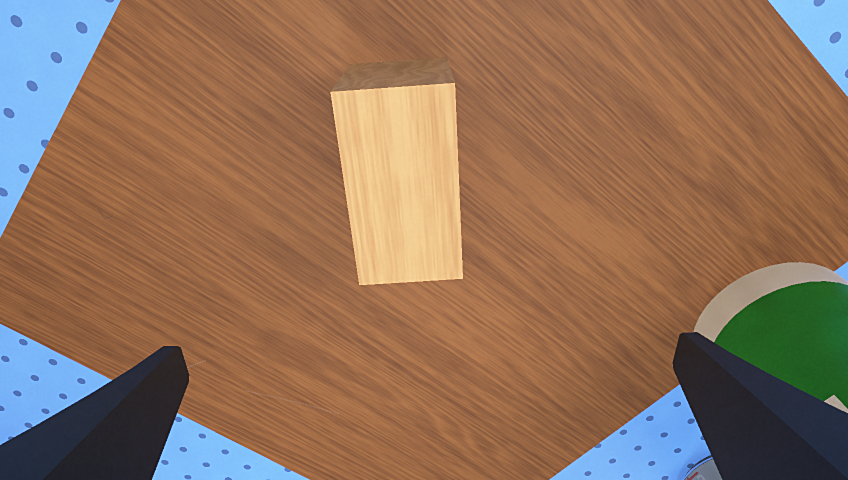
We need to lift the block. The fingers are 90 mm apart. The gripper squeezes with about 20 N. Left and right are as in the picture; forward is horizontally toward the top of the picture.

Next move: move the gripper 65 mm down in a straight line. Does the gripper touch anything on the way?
No.
